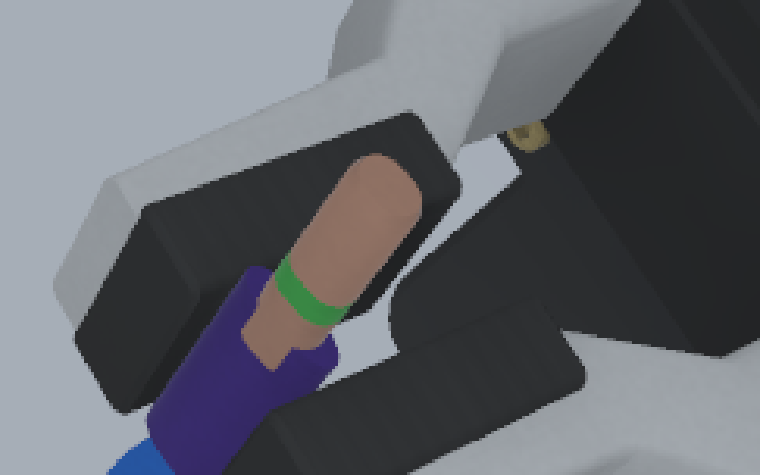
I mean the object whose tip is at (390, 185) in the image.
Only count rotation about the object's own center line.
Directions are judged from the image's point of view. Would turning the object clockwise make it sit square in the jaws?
Yes

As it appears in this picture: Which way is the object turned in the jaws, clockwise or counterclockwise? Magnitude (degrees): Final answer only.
9° counterclockwise
